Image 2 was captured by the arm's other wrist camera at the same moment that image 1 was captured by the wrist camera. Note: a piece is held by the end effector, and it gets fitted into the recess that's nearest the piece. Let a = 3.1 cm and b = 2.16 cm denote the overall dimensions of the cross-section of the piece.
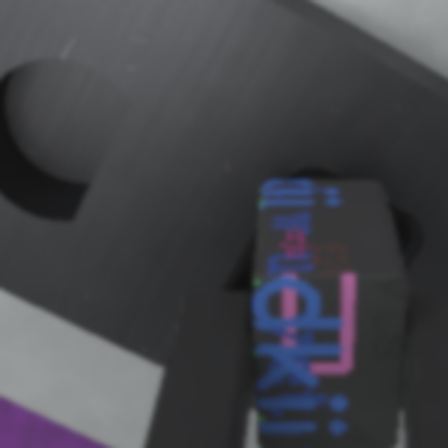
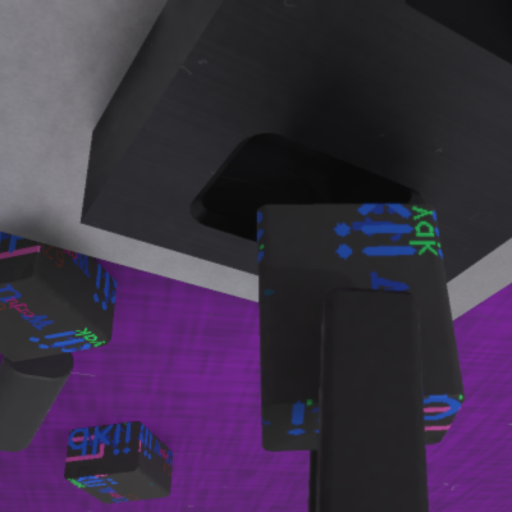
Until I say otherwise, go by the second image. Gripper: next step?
Turn the piece 30 deg clockwise, as seen from its back end. Move the piece 6.1 mm left and 1.2 mm to the near side. Then push it straight in.
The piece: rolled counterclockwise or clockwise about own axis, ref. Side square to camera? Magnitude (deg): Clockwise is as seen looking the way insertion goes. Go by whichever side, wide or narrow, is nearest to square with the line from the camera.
clockwise, 8 deg
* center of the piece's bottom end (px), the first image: (321, 260)
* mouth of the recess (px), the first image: (317, 274)
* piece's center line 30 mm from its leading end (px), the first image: (328, 348)
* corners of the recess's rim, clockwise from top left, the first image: (305, 170), (421, 232), (327, 367), (217, 314)
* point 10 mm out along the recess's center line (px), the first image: (318, 300)
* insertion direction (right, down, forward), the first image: [0.02, -0.45, 0.90]
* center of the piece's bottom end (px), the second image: (342, 238)
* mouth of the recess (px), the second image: (308, 208)
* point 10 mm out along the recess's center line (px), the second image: (310, 252)
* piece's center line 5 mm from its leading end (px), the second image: (344, 261)
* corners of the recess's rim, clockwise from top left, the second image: (259, 135), (421, 201), (345, 264), (193, 215)
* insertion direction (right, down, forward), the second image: [-0.07, -0.86, 0.50]
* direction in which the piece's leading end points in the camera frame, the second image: [-0.08, -0.87, 0.49]
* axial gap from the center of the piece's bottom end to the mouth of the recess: 6.5 mm
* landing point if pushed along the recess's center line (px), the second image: (340, 210)
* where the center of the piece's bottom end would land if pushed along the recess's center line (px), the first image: (320, 245)
